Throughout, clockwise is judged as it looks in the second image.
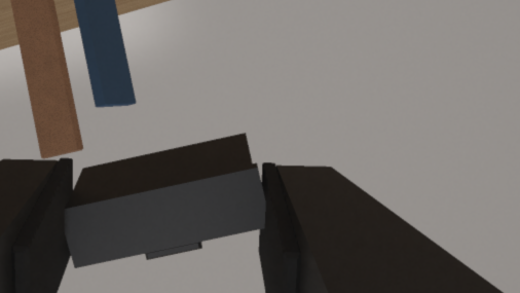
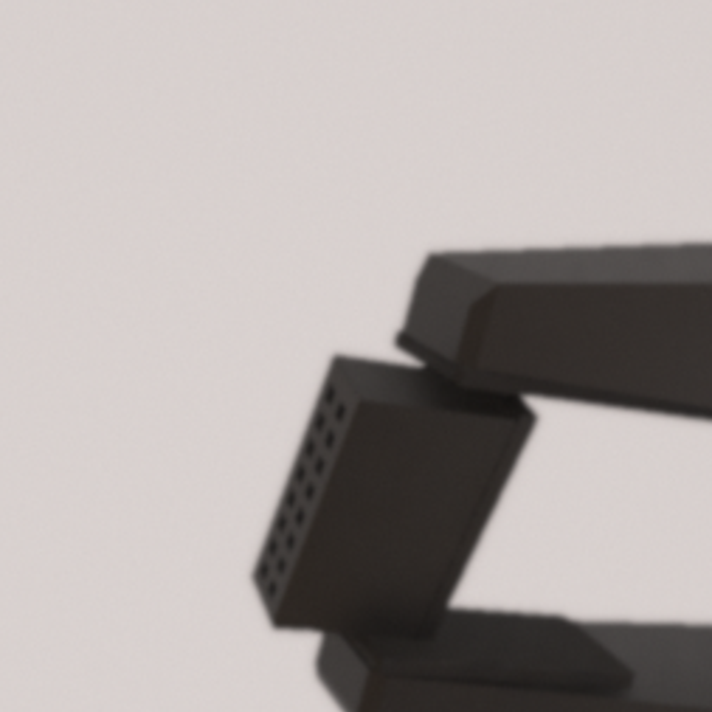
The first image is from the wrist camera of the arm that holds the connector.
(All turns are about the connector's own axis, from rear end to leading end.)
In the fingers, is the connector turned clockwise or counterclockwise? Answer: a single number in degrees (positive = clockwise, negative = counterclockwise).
+14
